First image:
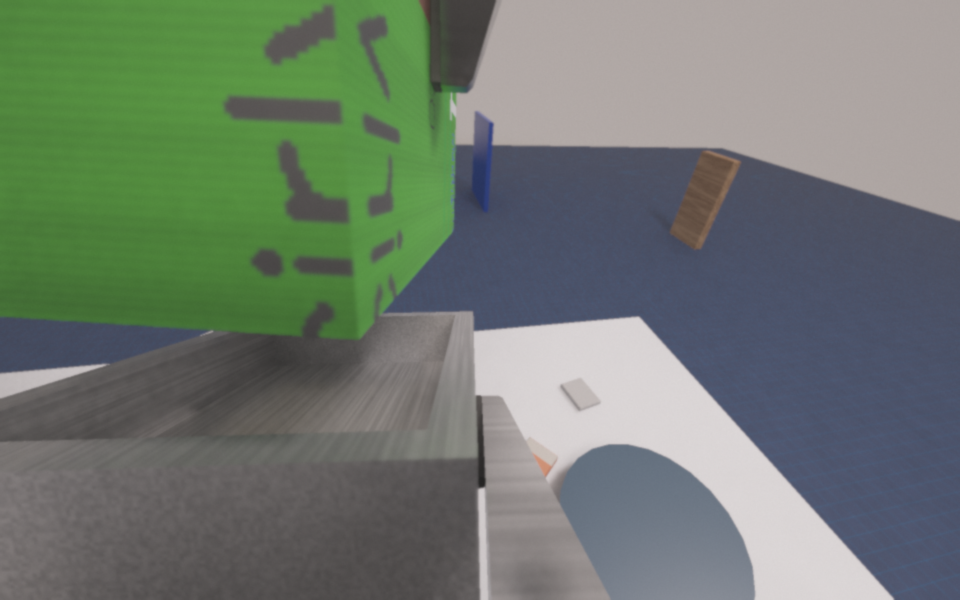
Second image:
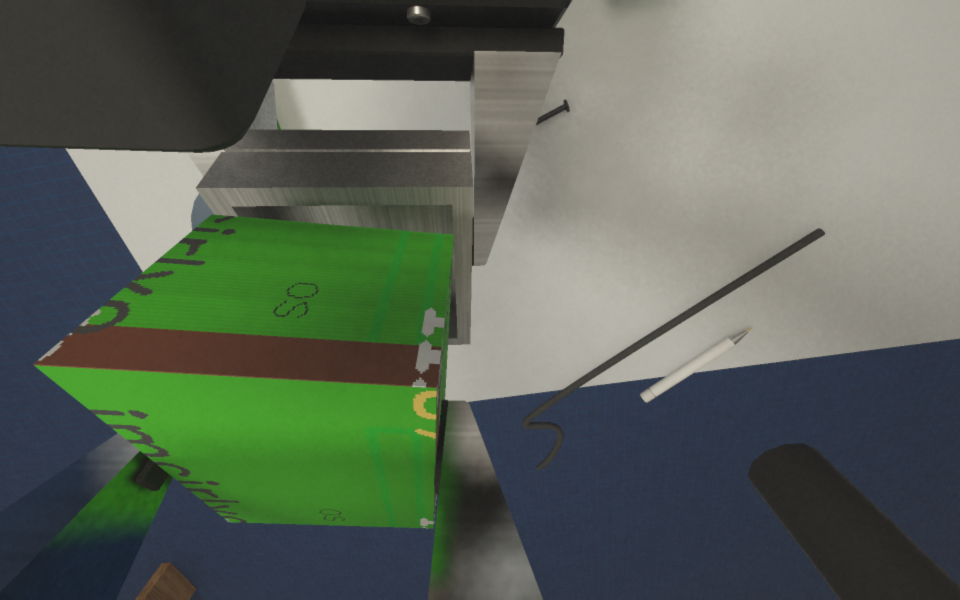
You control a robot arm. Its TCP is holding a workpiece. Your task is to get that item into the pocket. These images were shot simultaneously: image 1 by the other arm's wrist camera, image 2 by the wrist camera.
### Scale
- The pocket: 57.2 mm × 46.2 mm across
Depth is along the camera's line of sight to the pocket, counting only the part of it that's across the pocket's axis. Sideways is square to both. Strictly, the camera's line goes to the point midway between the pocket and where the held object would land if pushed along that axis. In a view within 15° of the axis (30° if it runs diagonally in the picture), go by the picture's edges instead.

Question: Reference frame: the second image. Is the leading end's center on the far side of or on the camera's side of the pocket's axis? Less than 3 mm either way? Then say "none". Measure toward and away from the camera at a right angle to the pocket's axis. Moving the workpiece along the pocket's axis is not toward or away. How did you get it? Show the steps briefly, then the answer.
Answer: The second image: leading end at (356, 326), pocket at (372, 288)
The first image: leading end at (282, 249), pocket at (312, 348)
Let g be the gap along the axis, d the offset away from the second image's camera, and s the offset to the right in the second image
s ≈ -2.3 mm
In the second image it looks 9.3 mm out along the axis: 0.79 g + 0.61 d + 0.01 s = 9.3
In the first image it looks -2.8 mm across the axis (right is positive): 0.69 d - 0.72 s = -2.8
Solving: g = 16.8 mm, d = -6.5 mm
Final answer: camera's side
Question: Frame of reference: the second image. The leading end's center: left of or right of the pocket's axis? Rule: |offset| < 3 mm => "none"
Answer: none
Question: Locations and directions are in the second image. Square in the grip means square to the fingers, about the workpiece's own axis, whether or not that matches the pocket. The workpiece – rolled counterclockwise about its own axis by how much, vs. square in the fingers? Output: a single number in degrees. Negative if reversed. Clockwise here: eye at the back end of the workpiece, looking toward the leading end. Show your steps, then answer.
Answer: Across its leading end, its midline runs from (261, 320) to (448, 332)
Square in the fingers, that would run from (263, 324) to (448, 328)
So it's rolled about 4° clockwise
Final answer: -4
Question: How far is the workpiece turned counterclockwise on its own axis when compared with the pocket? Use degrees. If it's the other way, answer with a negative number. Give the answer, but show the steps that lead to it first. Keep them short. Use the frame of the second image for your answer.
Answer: Across its leading end, its midline runs from (261, 320) to (448, 332)
Matched to the pocket, that would run from (263, 324) to (448, 328)
So it's rolled about 4° clockwise
Final answer: -4
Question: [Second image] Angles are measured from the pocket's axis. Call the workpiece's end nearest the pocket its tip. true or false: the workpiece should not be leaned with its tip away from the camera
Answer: true
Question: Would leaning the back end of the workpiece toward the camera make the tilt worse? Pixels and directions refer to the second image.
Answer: Yes
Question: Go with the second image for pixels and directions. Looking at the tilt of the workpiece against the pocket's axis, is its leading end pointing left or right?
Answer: right
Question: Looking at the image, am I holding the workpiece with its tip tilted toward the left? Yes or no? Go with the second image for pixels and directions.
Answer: No
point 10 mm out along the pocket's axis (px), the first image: (307, 290)
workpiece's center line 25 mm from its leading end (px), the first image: (253, 44)
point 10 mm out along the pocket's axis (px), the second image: (367, 318)
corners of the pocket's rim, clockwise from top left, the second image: (231, 206), (452, 204), (457, 338), (322, 342)
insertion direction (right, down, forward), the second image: [-0.05, -0.80, 0.60]
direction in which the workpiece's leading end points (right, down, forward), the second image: [0.00, -0.67, 0.74]
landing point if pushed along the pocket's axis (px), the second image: (366, 272)
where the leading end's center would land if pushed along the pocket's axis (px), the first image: (293, 360)
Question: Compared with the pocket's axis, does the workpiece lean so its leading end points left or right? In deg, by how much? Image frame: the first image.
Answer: right, 2°
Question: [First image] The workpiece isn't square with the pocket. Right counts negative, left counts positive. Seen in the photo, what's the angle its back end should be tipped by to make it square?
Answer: -2°
